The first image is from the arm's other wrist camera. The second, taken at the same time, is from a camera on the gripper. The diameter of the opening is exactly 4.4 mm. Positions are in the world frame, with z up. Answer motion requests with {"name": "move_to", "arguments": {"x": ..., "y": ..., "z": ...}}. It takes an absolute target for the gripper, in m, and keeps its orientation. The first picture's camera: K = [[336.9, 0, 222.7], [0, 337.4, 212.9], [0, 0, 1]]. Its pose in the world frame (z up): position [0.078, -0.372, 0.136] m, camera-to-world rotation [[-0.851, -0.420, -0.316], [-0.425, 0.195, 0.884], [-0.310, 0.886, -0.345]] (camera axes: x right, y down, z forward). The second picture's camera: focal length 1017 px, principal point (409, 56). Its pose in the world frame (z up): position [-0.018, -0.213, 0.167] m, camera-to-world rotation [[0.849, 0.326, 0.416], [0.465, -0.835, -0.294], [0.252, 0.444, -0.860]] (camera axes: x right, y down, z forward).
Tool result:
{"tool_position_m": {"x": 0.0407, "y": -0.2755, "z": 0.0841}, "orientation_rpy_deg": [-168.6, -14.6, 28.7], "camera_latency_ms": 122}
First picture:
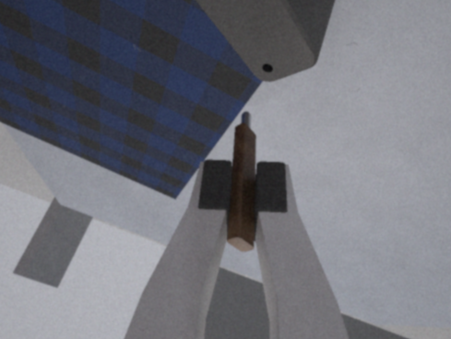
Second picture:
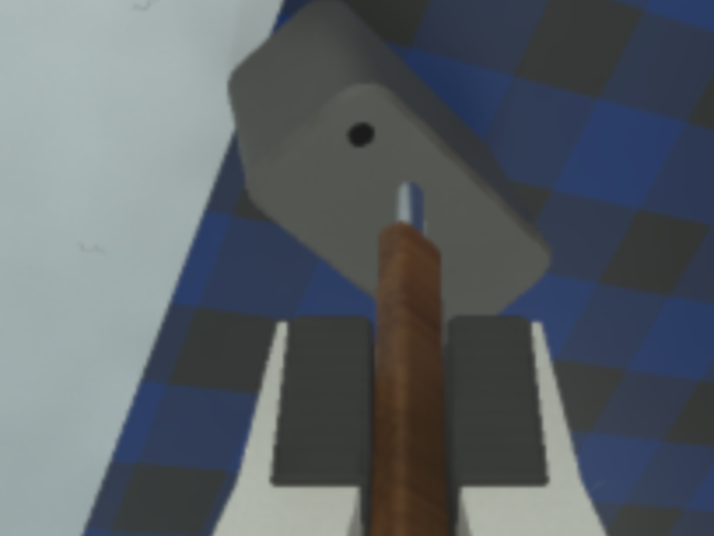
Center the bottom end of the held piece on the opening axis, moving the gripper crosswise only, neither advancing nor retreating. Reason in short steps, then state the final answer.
Now at {"x": 0.0407, "y": -0.2755, "z": 0.0841}
Move by {"x": -0.0004, "y": -0.0042, "z": 0.0000}
x: 0.0407 - 0.0004 = 0.0403
y: -0.2755 - 0.0042 = -0.2797
z: 0.0841 + 0.0000 = 0.0841
=> {"name": "move_to", "arguments": {"x": 0.0403, "y": -0.2797, "z": 0.0841}}
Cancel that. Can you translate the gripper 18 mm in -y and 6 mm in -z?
{"name": "move_to", "arguments": {"x": 0.0407, "y": -0.2935, "z": 0.0781}}
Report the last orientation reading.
[-168.6, -14.6, 28.7]
